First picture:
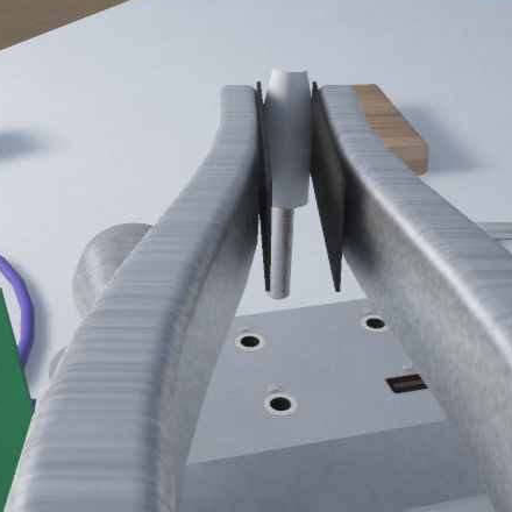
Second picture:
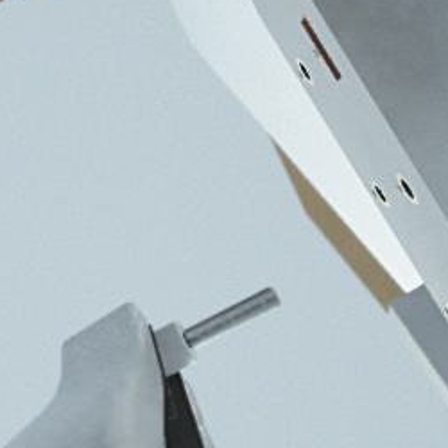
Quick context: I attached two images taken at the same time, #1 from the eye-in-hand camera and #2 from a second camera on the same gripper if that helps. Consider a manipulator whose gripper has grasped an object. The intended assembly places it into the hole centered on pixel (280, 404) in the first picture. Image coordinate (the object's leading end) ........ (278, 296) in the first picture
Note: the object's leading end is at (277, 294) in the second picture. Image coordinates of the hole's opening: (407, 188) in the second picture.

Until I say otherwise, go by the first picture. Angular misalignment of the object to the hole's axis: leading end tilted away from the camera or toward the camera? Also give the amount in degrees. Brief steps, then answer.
If it were straight, the object would be seen about 59° from end-on
It's seen about 65° from end-on
Its tail end leans 65 - 59 = 6° away from the camera, so its leading end points toward the camera
So: toward, 6°
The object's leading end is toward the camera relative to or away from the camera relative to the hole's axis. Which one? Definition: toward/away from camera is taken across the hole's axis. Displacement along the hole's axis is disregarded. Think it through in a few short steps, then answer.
The first picture: leading end at (278, 296), hole at (280, 404)
The second picture: leading end at (277, 294), hole at (407, 188)
Let g be the gap along the axis, d the offset away from the first picture's camera, and s the offset to the right in the first picture
s ≈ -0.9 mm
In the first picture it looks 18.1 mm out along the axis: 0.79 g + 0.61 d = 18.1
In the second picture it looks 26.8 mm out along the axis: 0.98 g + 0.2 d - 0.09 s = 26.8
Solving: g = 28.8 mm, d = -7.7 mm
So: toward
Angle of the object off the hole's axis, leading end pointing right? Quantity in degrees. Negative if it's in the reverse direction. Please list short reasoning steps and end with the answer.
Leading end at (278, 296)
30 mm back along its center line: (286, 132)
If it were straight, that would be at (281, 139)
The difference has a component of 4.9 px right
At about 5.98 px/mm, that's 4.9 / 5.98 = 0.8 mm
Its tail end leans asin(0.8 / 30) = 2° that way, so its leading end points left
So: -2
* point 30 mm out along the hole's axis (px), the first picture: (283, 268)
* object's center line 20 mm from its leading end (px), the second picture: (176, 345)
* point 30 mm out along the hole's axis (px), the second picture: (258, 278)
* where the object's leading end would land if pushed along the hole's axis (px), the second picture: (428, 203)
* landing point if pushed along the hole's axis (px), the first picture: (275, 431)
